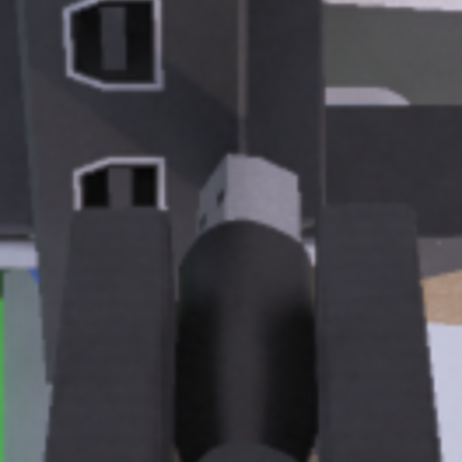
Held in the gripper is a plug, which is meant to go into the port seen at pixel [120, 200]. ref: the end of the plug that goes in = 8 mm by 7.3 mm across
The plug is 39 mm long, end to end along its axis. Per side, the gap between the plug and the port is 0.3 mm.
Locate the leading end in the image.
[245, 187]

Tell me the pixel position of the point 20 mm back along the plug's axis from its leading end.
[245, 325]

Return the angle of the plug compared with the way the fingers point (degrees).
0.0

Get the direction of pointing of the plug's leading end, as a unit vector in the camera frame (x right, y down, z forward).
[-0.01, -0.72, 0.70]

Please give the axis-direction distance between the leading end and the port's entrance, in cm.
0.2

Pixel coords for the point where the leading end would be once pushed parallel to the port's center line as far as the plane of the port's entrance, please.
[244, 180]

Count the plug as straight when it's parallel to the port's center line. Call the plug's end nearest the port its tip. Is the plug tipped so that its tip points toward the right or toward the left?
Its tip points toward the right.

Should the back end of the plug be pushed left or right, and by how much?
Right, 1.6°

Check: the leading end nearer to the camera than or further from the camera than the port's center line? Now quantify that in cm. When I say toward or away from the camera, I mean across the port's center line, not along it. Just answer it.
0.2 cm nearer

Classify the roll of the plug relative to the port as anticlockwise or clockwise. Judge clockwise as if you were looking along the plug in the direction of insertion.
Clockwise

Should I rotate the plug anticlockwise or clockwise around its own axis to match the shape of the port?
Anticlockwise

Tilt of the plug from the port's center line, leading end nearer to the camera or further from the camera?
Nearer
